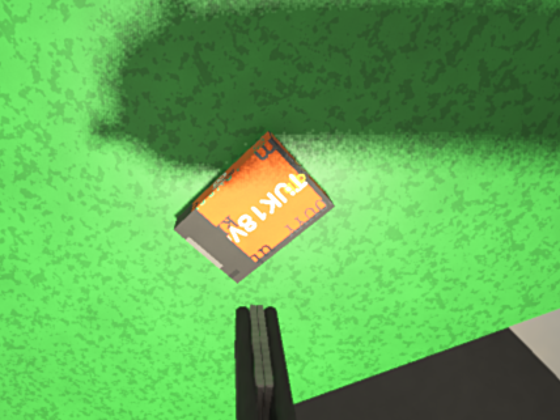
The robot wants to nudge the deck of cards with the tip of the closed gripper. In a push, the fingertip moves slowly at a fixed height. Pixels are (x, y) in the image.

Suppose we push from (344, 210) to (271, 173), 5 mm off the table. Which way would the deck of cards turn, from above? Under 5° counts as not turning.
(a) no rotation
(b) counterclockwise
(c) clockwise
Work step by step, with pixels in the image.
In the image, it goes mostly left.
The center of mass is at (252, 212).
The push's line passes above the center of mass.
Pushing left, above the center of mass, turns it counterclockwise.
Answer: b
